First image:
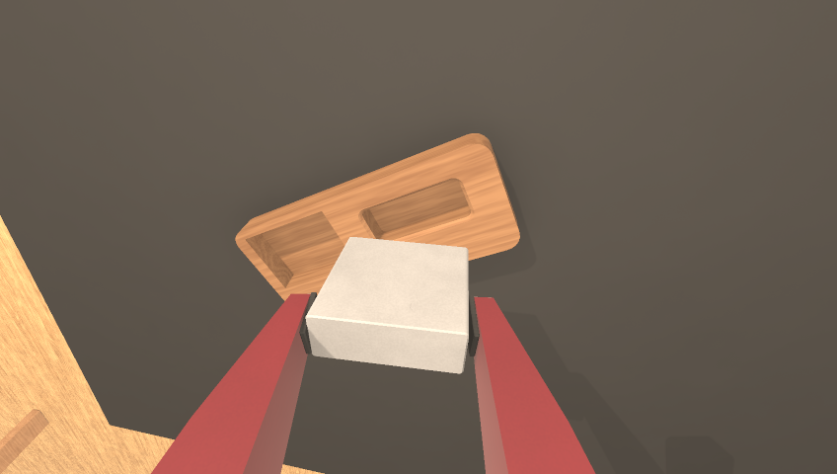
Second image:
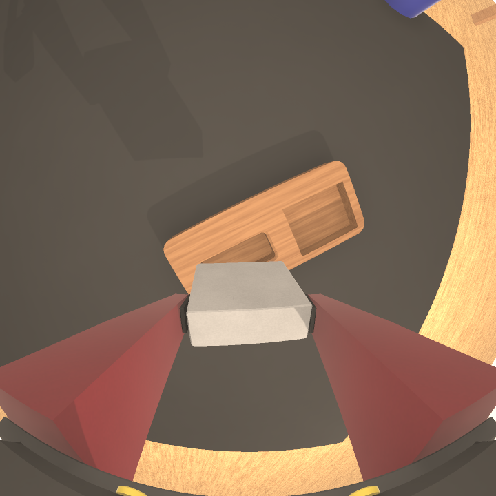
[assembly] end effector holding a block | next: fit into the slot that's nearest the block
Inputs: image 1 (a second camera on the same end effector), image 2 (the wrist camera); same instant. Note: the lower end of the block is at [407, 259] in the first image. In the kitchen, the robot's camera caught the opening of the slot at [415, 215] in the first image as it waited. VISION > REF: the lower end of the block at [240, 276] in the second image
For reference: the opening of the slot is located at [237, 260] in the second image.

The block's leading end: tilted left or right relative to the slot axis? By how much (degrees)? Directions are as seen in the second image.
0.1 degrees left
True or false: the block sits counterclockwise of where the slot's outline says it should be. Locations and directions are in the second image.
False.
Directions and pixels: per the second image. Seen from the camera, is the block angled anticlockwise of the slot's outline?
No
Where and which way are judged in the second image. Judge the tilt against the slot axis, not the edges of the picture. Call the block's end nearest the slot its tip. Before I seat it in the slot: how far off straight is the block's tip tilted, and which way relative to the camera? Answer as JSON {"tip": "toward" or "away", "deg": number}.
{"tip": "toward", "deg": 4.1}
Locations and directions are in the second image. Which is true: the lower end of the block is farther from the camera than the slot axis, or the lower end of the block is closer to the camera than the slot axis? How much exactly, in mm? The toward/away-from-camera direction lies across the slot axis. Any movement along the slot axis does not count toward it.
1.6 mm closer
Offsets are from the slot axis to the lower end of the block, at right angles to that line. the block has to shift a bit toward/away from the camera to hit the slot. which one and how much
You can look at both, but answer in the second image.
away, 1.6 mm
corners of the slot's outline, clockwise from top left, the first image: [359, 214], [457, 179], [472, 216], [378, 246]
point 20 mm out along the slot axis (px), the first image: [411, 234]
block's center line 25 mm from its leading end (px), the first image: [399, 291]
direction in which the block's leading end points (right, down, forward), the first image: [0.11, -0.51, 0.85]
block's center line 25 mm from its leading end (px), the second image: [244, 295]
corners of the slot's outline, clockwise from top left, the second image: [198, 264], [264, 231], [276, 257], [212, 288]
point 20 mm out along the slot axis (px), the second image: [239, 268]
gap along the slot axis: 40.1 mm
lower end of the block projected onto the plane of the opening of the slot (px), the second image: [237, 259]
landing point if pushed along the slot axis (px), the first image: [416, 217]
